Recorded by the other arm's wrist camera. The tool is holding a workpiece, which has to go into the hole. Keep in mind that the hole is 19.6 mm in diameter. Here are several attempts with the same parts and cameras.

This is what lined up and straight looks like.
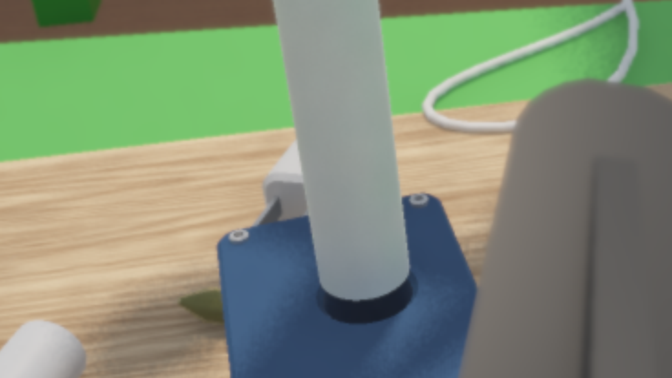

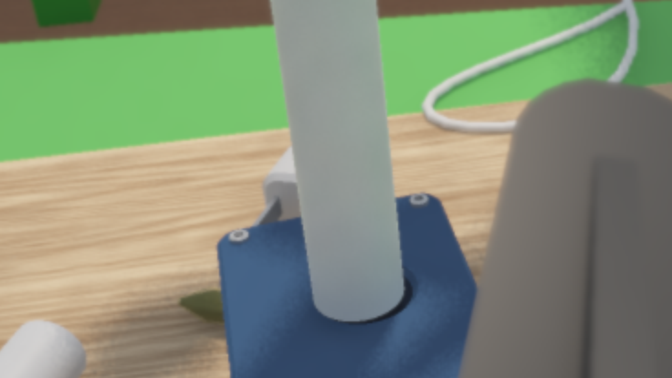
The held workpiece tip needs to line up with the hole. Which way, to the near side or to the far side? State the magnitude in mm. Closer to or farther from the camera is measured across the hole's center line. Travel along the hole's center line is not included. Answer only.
far side, 2.4 mm
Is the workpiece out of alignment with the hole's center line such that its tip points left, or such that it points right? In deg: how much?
left, 1°
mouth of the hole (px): (367, 290)
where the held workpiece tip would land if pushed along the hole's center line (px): (359, 299)
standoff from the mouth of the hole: 1.8 mm

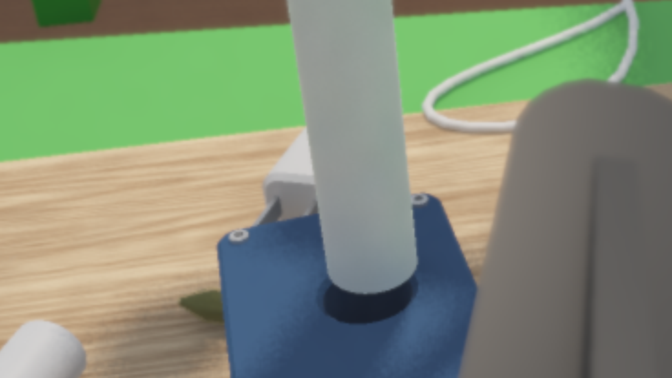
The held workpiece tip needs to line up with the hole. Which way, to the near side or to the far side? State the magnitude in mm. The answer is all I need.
near side, 2.0 mm
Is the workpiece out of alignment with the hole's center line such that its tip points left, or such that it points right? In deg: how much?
left, 1°
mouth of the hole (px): (367, 290)
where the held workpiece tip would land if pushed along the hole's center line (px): (375, 284)
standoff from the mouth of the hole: 5.4 mm

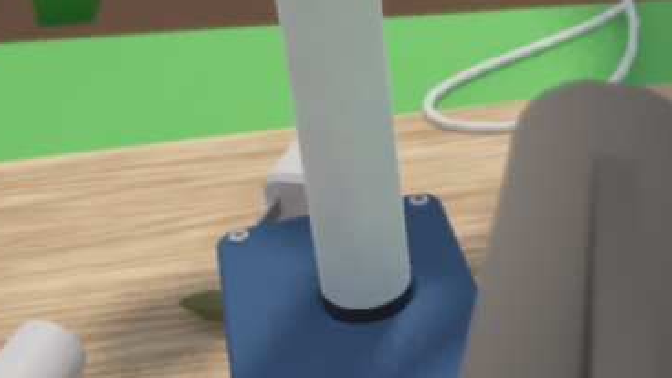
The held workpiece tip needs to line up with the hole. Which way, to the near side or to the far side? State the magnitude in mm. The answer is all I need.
0.0 mm
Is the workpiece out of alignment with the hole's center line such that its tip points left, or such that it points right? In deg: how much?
0°
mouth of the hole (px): (367, 290)
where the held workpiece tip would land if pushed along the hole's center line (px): (367, 291)
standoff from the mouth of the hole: 2.9 mm

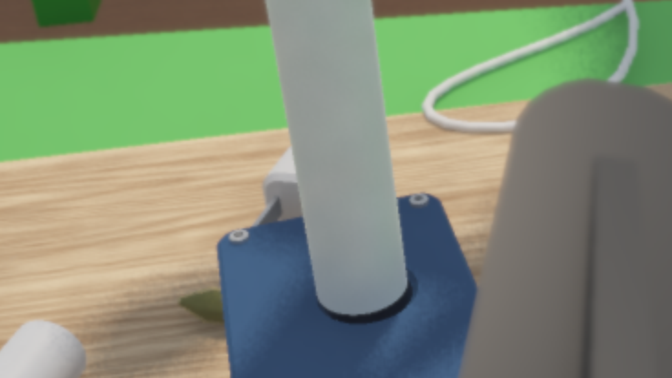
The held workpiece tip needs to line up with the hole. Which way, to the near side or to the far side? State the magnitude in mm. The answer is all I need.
far side, 1.9 mm
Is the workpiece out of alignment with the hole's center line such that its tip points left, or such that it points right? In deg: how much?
0°
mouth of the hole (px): (367, 290)
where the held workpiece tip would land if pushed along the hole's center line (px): (363, 297)
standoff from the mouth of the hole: 2.9 mm

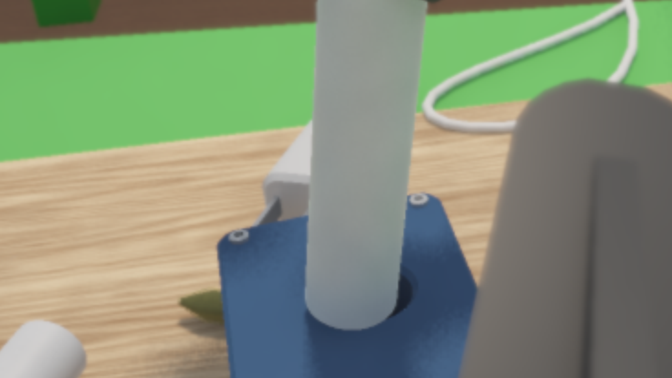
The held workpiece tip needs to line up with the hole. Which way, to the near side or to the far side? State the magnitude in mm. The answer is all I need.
far side, 3.8 mm
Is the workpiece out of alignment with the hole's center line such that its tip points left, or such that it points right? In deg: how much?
left, 9°
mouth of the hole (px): (367, 290)
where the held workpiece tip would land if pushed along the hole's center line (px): (352, 304)
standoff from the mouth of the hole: 2.2 mm

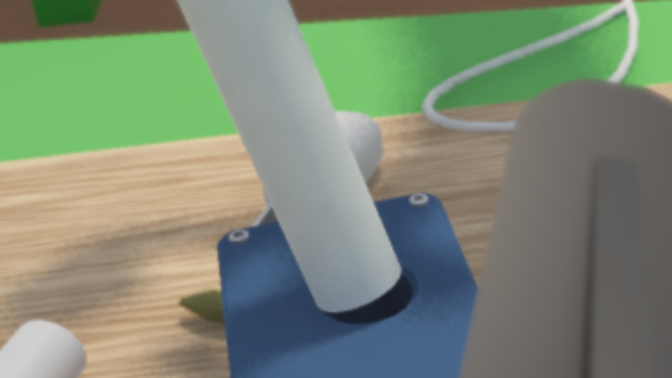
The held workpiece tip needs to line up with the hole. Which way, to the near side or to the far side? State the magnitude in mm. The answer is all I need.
far side, 1.5 mm
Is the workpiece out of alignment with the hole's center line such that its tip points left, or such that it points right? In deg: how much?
right, 14°
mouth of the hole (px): (367, 290)
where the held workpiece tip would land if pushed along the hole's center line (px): (360, 296)
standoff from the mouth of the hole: 3.0 mm

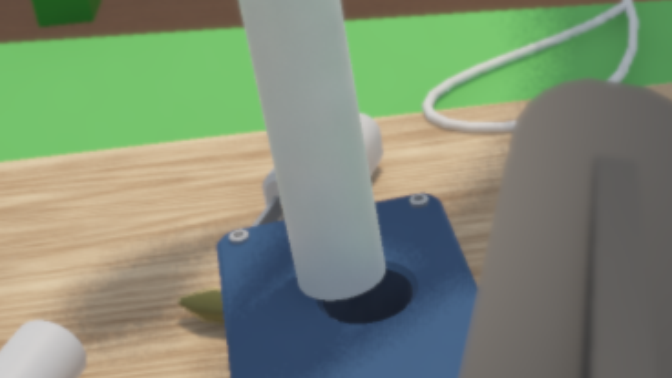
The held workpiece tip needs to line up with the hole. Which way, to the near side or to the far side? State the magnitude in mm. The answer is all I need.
near side, 6.5 mm
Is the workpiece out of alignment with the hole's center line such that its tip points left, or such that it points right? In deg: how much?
right, 2°
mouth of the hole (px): (367, 290)
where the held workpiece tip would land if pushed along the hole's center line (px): (342, 277)
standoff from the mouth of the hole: 0.8 mm
